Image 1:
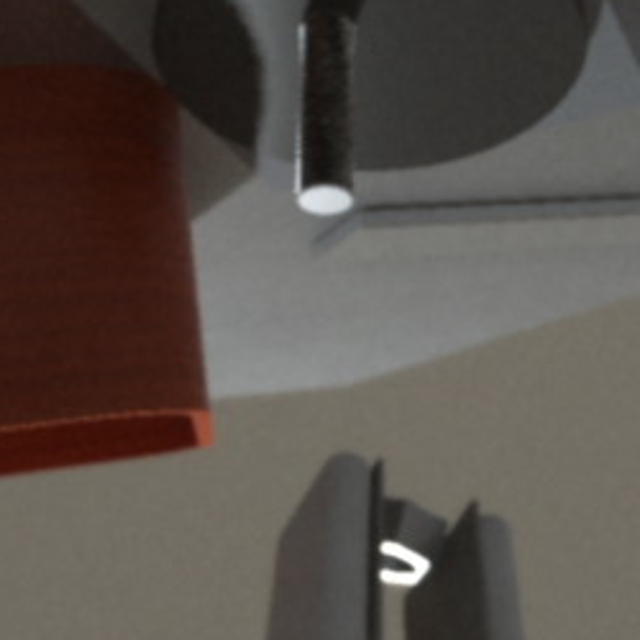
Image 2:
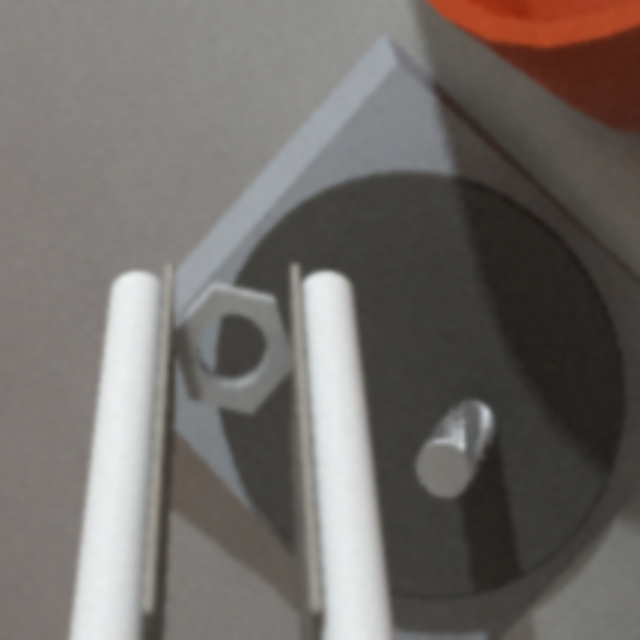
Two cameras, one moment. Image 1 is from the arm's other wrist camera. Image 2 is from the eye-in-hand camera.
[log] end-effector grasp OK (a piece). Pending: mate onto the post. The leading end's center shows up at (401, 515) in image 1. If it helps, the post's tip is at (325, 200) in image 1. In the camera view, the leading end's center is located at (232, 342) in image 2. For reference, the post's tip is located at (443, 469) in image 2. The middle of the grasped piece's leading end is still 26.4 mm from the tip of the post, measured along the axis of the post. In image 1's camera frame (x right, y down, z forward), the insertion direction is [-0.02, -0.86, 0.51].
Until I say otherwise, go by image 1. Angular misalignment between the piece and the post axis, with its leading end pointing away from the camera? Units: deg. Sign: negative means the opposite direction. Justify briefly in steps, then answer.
If it were straight, the piece would be seen about 75° from end-on
It's seen about 70° from end-on
Its back end leans 75 - 70 = 5° toward the camera, so its leading end points away from the camera
=> 5
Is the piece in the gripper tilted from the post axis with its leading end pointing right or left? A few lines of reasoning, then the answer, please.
Leading end at (401, 515)
10 mm back along its center line: (375, 609)
If it were straight, that would be at (403, 615)
The difference has a component of 27.4 px left
At about 9.99 px/mm, that's 27.4 / 9.99 = 2.7 mm
Its back end leans asin(2.7 / 10) = 16° that way, so its leading end points right
=> right
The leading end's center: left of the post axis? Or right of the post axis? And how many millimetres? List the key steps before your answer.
Leading end at (401, 515), post at (325, 200)
Gap along the axis ≈ 26.4 mm
Pushed straight on, it lands at (396, 287)
Its miss has a component of 70.0 px right
Scale that way ≈ 9.25 px/mm
Offset = 70.0 / 9.25 = 7.6 mm
=> 7.6 mm right
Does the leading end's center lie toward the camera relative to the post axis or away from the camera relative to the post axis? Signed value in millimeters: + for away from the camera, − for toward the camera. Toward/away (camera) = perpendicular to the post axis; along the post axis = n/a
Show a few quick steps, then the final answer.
Image 1: leading end at (401, 515), post at (325, 200)
Image 2: leading end at (232, 342), post at (443, 469)
Let g be the gap along the axis, d the offset away from image 1's camera, and s the offset to the right in image 1
s ≈ 7.6 mm
In image 1 it looks 32.9 mm out along the axis: 0.87 g + 0.49 d - 0.02 s = 32.9
In image 2 it looks -21.2 mm across the axis (right is positive): -0.83 d - 0.56 s = -21.2
Solving: g = 26.5 mm, d = 20.4 mm
=> 20.4
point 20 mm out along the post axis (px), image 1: (323, 388)
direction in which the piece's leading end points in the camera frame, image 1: [0.25, -0.78, 0.57]
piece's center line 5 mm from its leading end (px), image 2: (232, 350)
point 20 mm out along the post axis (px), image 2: (410, 521)
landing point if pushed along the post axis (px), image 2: (303, 305)
